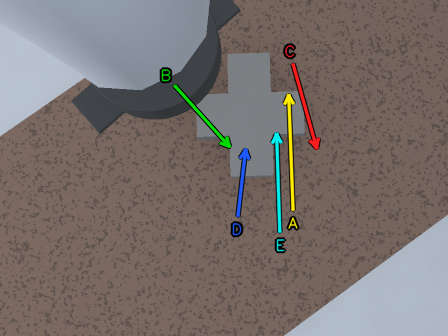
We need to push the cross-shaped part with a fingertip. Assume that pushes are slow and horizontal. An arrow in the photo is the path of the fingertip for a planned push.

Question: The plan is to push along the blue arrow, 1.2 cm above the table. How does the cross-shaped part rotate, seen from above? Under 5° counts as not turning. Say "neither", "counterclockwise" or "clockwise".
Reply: neither
